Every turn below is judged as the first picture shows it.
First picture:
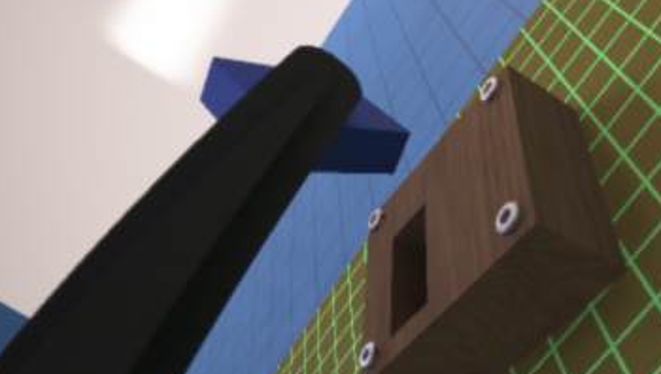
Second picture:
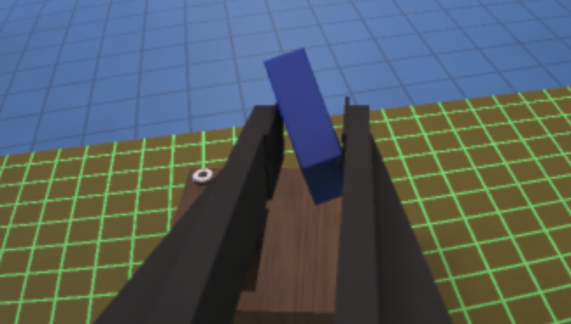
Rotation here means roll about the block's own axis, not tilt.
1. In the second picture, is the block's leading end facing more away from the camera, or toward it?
away
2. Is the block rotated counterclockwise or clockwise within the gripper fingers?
counterclockwise
